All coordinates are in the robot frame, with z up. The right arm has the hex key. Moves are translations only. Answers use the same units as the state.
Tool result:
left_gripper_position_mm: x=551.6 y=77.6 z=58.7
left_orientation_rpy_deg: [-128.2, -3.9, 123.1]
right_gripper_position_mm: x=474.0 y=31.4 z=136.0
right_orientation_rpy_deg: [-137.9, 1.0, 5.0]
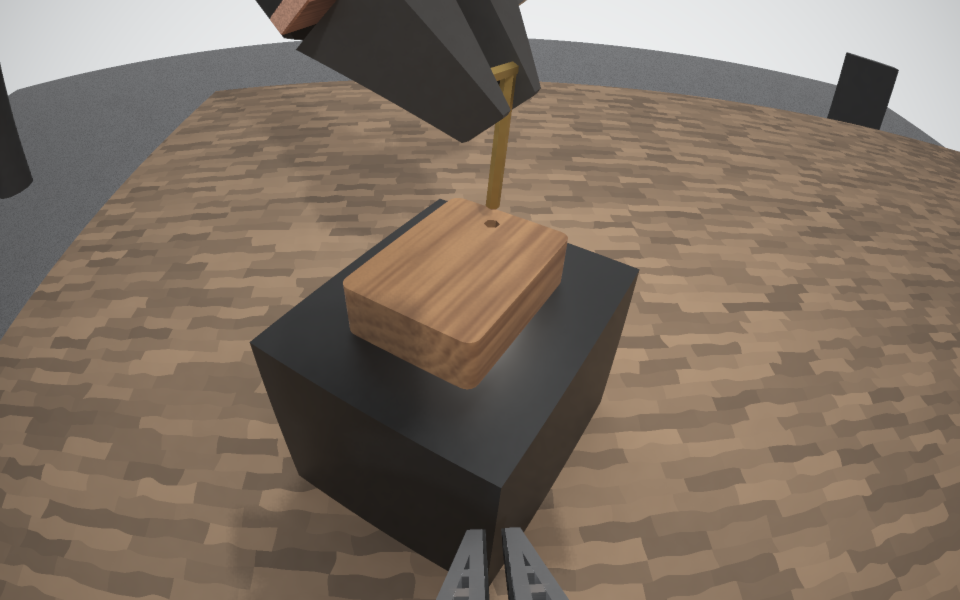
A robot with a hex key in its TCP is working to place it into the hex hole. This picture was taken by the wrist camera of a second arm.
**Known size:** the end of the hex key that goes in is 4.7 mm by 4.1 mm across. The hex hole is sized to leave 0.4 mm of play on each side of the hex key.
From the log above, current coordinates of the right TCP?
x=474.0 y=31.4 z=136.0
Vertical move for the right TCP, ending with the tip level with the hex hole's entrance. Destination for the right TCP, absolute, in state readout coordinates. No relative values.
x=474.0 y=31.4 z=129.6
